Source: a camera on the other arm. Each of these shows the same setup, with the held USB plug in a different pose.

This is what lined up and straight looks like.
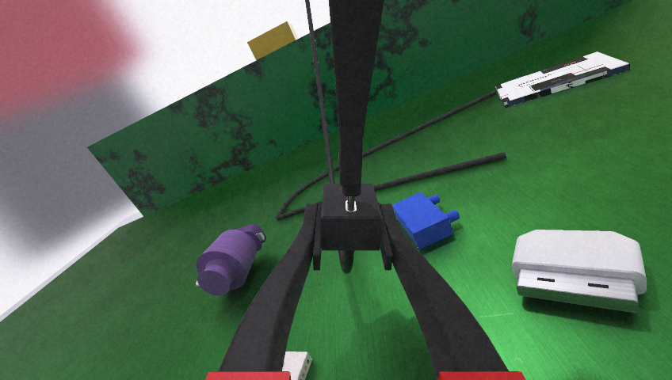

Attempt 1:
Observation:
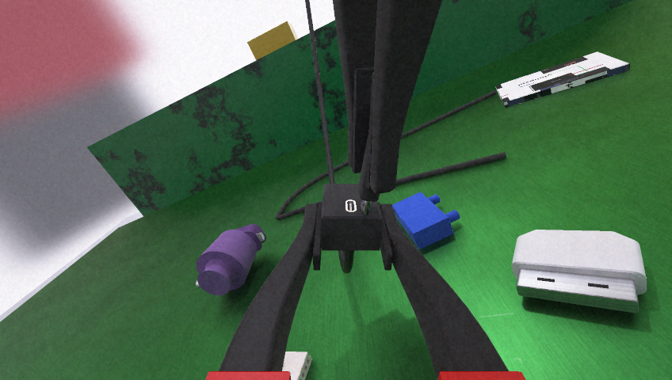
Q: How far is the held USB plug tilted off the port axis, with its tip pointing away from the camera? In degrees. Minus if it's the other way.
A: -1
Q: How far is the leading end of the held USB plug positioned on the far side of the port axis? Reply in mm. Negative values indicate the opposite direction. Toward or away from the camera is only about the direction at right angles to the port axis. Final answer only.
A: -3.7
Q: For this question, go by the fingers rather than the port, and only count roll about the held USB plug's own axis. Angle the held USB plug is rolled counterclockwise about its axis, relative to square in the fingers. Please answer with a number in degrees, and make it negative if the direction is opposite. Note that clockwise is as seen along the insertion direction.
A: -15
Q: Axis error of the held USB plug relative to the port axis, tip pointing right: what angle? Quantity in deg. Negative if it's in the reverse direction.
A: -8
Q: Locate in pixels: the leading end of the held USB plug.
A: (364, 210)
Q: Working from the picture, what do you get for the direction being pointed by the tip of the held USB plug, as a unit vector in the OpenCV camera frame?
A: [-0.14, 0.89, 0.44]

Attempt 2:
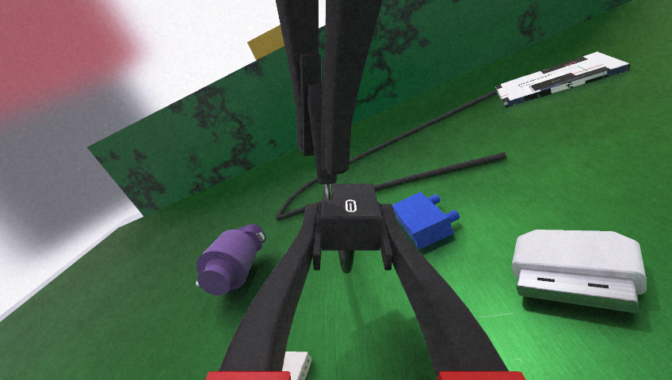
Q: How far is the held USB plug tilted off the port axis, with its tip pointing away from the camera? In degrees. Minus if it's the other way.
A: -6
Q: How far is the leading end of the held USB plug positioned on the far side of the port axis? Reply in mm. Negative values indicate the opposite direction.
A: 0.6
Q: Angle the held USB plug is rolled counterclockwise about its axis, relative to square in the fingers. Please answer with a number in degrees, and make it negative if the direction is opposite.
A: -31
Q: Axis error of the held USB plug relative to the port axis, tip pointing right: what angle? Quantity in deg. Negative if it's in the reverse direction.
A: 6
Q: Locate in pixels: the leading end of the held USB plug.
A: (329, 195)
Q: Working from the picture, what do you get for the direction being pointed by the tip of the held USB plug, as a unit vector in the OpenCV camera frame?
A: [0.10, 0.93, 0.35]

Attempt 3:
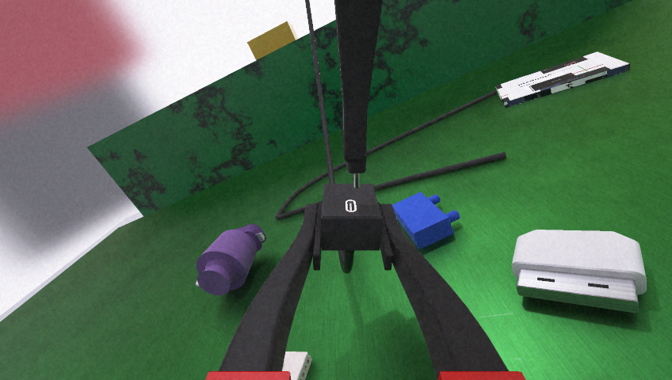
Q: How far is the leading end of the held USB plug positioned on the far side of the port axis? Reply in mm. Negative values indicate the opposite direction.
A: 2.8
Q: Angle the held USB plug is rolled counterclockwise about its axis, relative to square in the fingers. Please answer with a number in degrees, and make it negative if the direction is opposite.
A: 3
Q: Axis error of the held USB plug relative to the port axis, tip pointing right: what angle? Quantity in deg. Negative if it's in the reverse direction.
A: 2
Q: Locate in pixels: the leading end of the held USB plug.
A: (355, 184)
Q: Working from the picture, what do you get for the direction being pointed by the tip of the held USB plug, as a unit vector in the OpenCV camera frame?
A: [0.03, 0.90, 0.44]

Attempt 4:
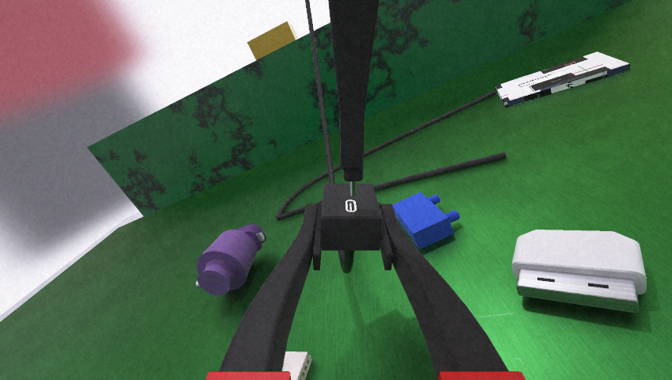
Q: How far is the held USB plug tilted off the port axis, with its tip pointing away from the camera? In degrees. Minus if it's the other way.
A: 0
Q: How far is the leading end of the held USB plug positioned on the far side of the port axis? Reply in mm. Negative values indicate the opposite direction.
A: -1.7
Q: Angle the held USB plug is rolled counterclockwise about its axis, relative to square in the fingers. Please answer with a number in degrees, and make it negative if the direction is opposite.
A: 0
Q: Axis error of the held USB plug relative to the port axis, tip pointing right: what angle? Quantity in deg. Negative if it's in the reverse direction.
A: 1
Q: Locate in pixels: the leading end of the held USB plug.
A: (352, 191)
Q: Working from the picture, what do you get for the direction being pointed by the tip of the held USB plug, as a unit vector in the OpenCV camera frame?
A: [0.02, 0.90, 0.44]

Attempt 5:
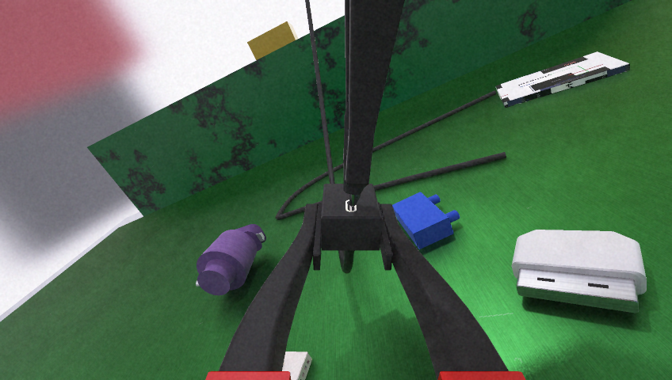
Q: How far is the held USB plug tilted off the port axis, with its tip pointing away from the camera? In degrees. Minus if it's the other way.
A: 10
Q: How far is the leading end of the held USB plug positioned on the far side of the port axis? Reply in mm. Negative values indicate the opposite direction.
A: -0.3
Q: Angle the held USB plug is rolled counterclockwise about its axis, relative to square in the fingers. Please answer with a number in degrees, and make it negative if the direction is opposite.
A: -23
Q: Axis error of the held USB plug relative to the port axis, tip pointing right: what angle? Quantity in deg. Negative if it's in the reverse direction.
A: 0
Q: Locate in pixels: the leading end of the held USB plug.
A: (354, 200)
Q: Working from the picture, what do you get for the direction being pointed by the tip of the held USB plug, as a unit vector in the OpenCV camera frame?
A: [0.00, 0.81, 0.58]

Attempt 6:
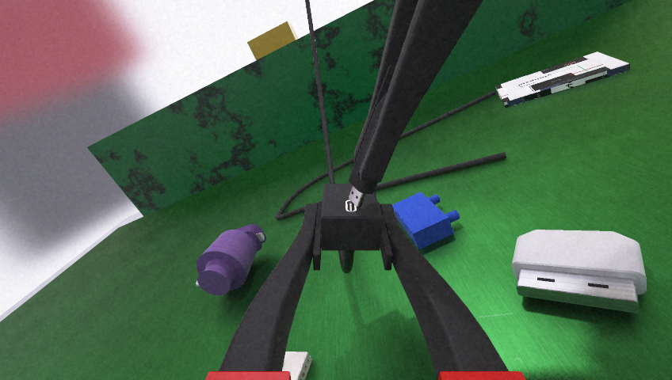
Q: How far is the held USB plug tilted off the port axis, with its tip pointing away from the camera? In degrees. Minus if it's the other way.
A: -4
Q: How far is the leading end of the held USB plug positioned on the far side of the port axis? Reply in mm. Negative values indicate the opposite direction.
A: -1.7
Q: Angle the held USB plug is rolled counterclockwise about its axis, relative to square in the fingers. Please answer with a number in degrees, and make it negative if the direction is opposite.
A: 25
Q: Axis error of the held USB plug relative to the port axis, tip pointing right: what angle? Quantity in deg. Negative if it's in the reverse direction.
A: -18
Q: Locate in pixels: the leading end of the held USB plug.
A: (354, 202)
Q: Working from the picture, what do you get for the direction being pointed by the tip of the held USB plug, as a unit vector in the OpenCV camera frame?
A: [-0.32, 0.87, 0.37]

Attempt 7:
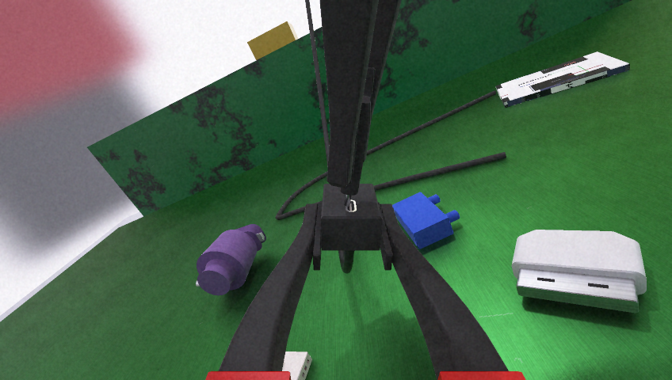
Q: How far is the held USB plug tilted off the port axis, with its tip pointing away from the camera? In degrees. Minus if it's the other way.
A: 8
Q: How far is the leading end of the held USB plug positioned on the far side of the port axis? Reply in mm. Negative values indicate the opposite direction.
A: 2.7
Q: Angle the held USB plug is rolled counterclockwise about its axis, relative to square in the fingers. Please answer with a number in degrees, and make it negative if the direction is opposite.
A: 13
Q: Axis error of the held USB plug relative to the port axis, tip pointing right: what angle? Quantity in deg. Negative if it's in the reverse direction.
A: -6
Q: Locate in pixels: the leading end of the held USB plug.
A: (347, 201)
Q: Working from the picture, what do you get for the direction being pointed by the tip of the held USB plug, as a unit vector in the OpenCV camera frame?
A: [-0.10, 0.82, 0.57]
